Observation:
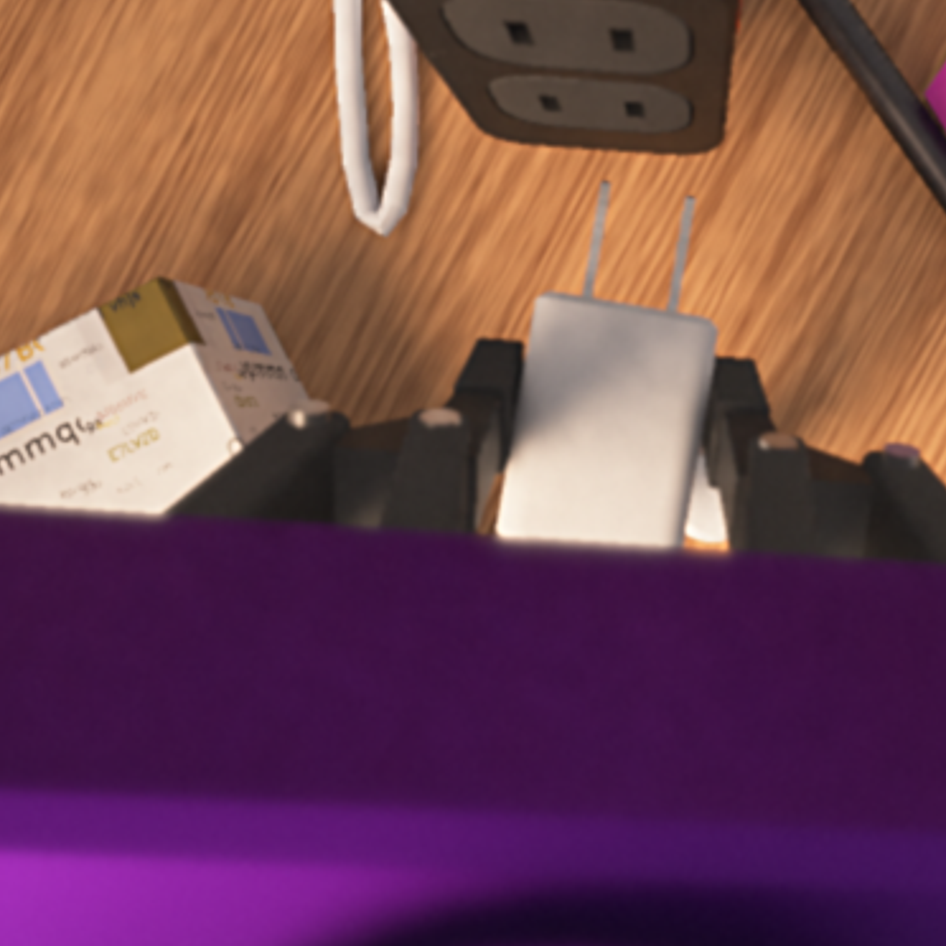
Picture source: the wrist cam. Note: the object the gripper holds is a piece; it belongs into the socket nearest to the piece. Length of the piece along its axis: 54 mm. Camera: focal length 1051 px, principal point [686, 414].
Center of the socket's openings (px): [592, 106]
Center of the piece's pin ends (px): [647, 193]
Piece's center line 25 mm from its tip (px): [621, 355]
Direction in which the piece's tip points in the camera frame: [0.16, -0.99, 0.05]
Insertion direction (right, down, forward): [0.07, -1.00, 0.01]
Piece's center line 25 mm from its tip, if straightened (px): [635, 358]
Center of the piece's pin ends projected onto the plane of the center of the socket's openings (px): [653, 114]
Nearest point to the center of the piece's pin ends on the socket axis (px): [586, 186]
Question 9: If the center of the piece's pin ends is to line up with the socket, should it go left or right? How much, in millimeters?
Left, 9 mm
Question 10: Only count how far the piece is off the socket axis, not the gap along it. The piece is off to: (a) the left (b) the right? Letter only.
b
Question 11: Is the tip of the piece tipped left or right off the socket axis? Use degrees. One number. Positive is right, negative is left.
5
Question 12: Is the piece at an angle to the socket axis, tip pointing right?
Yes
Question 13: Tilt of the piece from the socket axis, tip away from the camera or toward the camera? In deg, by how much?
Away, 2°
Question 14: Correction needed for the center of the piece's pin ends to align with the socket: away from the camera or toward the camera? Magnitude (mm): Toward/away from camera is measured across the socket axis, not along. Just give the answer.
Toward, 1 mm
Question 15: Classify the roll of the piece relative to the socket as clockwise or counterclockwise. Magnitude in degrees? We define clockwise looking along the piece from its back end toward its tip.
Clockwise, 4°
